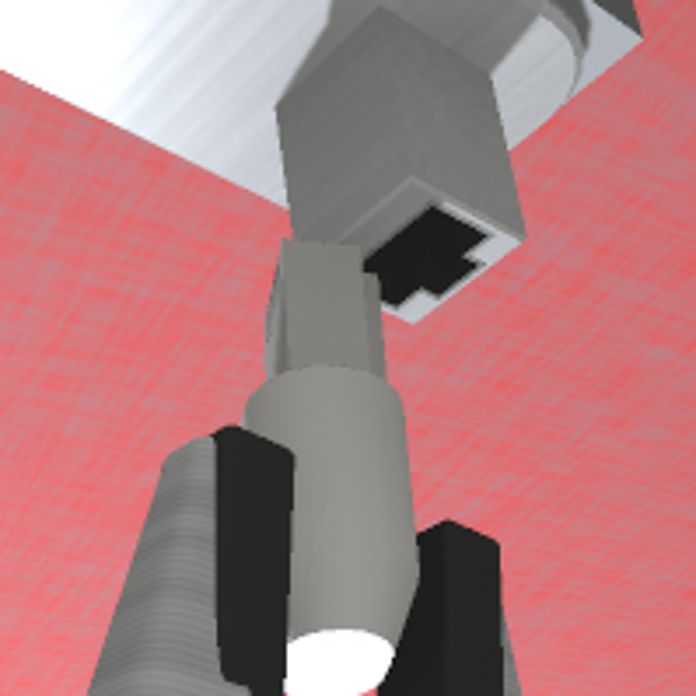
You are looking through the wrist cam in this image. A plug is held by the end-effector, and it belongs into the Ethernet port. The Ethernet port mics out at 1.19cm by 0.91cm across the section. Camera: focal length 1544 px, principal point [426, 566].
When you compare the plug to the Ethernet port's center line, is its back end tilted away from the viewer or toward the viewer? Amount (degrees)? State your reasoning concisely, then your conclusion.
If it were straight, the plug would be seen about 52° from end-on
It's seen about 49° from end-on
Its back end leans 52 - 49 = 3° toward the viewer, so its tip points away from the viewer
So: 3 degrees toward
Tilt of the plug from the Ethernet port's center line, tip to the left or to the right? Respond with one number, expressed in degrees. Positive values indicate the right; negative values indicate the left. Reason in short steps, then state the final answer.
Tip at [310, 285]
30 mm back along its center line: [328, 584]
If it were straight, that would be at [352, 591]
The difference has a component of 22.5 px to the left
At about 12.9 px/mm, that's 22.5 / 12.9 = 1.7 mm
Its back end leans asin(1.7 / 30) = 3° that way, so its tip points to the right
So: 3
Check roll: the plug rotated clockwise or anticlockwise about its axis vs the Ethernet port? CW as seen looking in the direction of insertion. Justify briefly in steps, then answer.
Across its tip, its midline runs from [259, 281] to [359, 290]
Matched to the Ethernet port, that would run from [270, 264] to [348, 306]
So it's rolled about 30° anticlockwise
So: anticlockwise
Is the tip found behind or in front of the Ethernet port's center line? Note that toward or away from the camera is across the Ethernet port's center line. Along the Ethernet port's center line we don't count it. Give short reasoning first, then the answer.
Tip at [310, 285], Ethernet port at [413, 258]
Gap along the axis ≈ 0.6 mm
Pushed straight in, it lands at [309, 280]
Its miss has a component of 5.7 px away from the viewer
Scale that way ≈ 7.24 px/mm
Offset = 5.7 / 7.24 = 0.8 mm
So: behind
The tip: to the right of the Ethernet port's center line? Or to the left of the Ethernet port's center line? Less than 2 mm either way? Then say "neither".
left
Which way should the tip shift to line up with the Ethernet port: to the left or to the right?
right
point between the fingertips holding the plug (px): [339, 503]
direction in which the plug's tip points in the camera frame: [-0.08, -0.86, 0.51]
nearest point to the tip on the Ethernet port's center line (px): [414, 263]
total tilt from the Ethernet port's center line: 5 degrees
